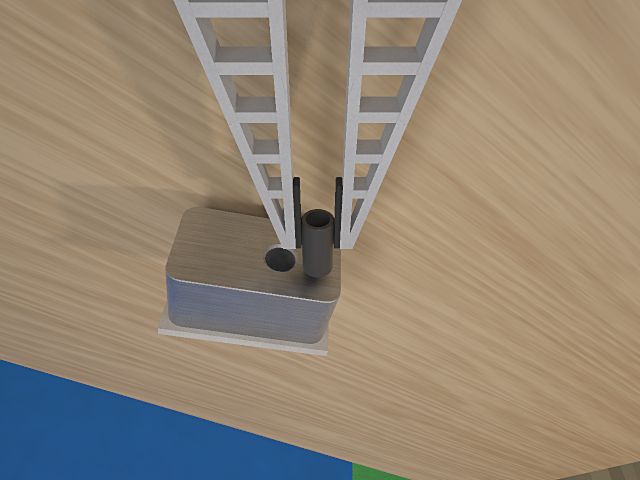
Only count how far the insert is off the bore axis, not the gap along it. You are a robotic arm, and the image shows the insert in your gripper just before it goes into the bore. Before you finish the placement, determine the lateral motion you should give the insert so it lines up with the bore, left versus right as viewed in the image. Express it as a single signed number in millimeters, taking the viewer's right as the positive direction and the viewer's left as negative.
-15.8 mm
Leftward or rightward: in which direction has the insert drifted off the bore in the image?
Rightward
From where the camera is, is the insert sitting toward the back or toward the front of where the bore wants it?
front
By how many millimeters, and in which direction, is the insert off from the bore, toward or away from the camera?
2.0 mm toward the camera
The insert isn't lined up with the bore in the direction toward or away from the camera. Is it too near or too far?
Too near
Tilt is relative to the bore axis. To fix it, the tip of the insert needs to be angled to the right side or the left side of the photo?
It needs to be angled to the left side.
